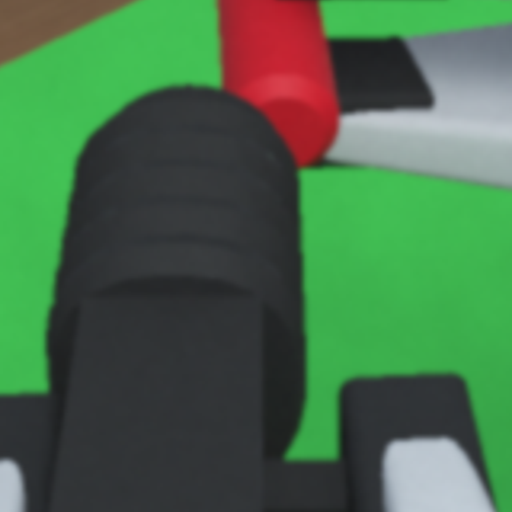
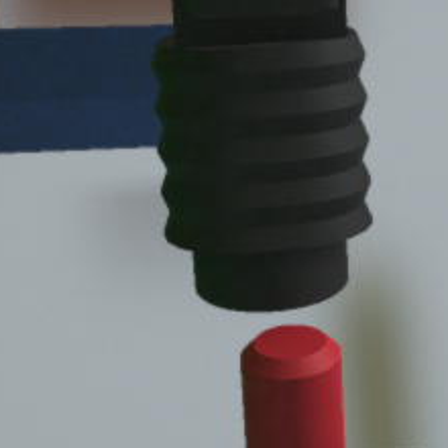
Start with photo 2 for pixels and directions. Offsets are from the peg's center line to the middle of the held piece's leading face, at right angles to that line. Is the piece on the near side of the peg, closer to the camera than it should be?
No

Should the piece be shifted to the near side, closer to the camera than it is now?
Yes

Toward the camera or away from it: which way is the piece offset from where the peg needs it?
Away

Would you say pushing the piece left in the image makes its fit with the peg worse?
Yes

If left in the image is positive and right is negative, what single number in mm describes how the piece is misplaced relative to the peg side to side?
+2 mm

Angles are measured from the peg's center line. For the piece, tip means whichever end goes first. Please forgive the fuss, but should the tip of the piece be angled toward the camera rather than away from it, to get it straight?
No
